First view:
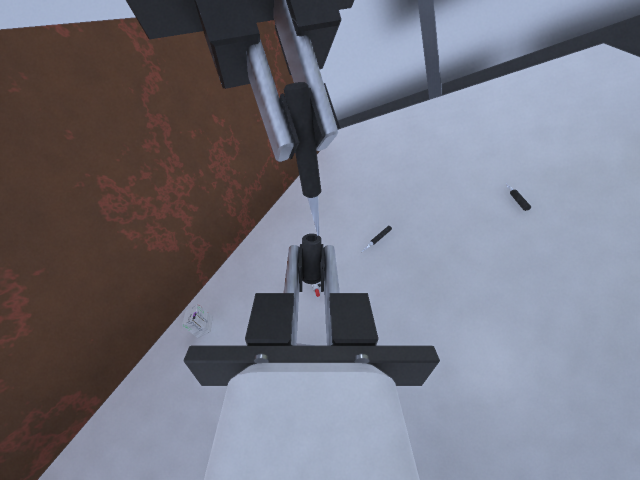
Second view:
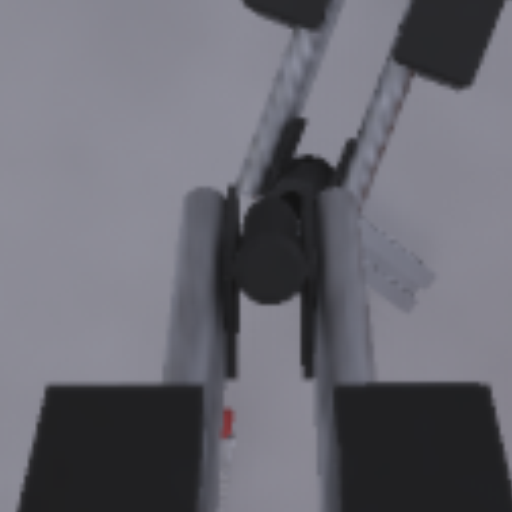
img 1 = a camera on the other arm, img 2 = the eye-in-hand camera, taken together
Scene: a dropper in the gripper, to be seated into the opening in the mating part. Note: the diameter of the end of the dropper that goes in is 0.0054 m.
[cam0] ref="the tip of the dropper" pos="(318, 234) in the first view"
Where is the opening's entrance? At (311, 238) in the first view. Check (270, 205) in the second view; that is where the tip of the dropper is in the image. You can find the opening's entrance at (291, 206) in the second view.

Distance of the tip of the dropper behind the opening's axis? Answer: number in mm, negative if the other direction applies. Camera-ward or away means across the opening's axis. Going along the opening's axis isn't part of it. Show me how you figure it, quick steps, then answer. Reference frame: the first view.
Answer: The first view: leading end at (318, 234), opening at (311, 238)
The second view: leading end at (270, 205), opening at (291, 206)
Let g be the gap along the axis, d the offset away from the first view's camera, and s the offset to the right in the first view
s ≈ 3.6 mm
In the first view it looks 1.9 mm out along the axis: 0.83 g + 0.56 d - 0.01 s = 1.9
In the second view it looks 2.5 mm out along the axis: 0.22 g + 0.93 d + 0.31 s = 2.5
Solving: g = 1.6 mm, d = 1.1 mm
Answer: 1.1
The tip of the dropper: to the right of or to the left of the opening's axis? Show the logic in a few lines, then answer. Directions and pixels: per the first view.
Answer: Leading end at (318, 234), opening at (311, 238)
Gap along the axis ≈ 1.6 mm
Pushed straight in, it lands at (318, 237)
Its miss has a component of 6.8 px to the right
Scale that way ≈ 1.87 px/mm
Offset = 6.8 / 1.87 = 3.6 mm
Answer: Right
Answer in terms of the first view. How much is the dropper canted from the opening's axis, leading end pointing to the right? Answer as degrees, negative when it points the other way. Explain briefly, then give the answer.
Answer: Leading end at (318, 234)
50 mm back along its center line: (303, 138)
If it were straight, that would be at (320, 133)
The difference has a component of 16.5 px to the left
At about 2.47 px/mm, that's 16.5 / 2.47 = 6.7 mm
Its rear end leans asin(6.7 / 50) = 8° that way, so its leading end points to the right
Answer: 8
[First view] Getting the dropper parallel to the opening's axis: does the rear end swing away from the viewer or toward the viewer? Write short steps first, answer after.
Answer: If it were straight, the dropper would be seen about 57° from end-on
It's seen about 51° from end-on
Its rear end leans 57 - 51 = 6° toward the viewer, so its leading end points away from the viewer
Answer: Away
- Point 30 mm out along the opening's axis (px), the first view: (311, 184)
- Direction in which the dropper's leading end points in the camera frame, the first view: [0.14, 0.76, 0.64]
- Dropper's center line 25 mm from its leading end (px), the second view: (270, 222)
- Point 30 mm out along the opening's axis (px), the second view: (264, 237)
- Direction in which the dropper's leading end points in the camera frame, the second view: [-0.03, -0.05, 1.00]
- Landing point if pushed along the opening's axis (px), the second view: (271, 204)
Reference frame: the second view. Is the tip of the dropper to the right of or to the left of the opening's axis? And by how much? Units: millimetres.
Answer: Left, 3.8 mm
